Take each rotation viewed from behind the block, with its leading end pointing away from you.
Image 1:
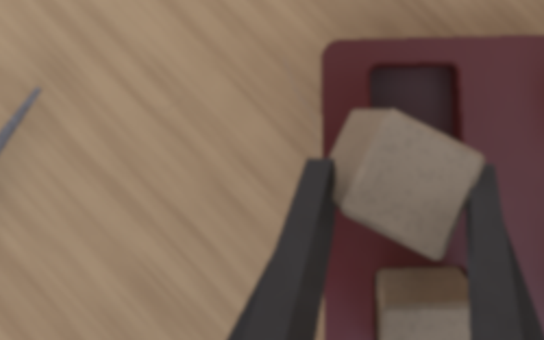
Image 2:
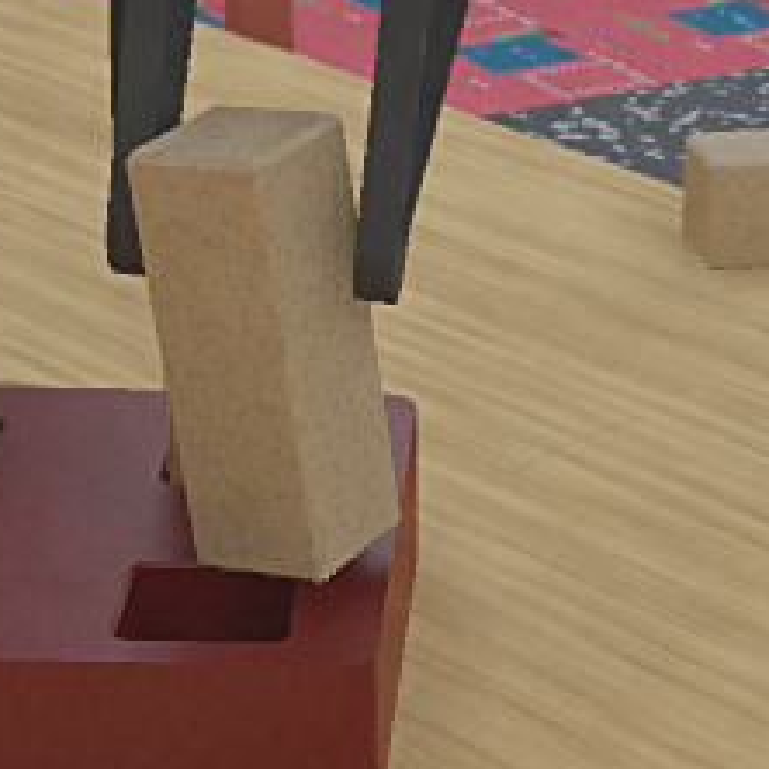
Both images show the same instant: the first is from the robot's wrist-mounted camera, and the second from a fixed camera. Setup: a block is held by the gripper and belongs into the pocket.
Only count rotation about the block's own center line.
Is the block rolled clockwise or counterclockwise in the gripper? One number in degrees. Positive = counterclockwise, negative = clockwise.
-25
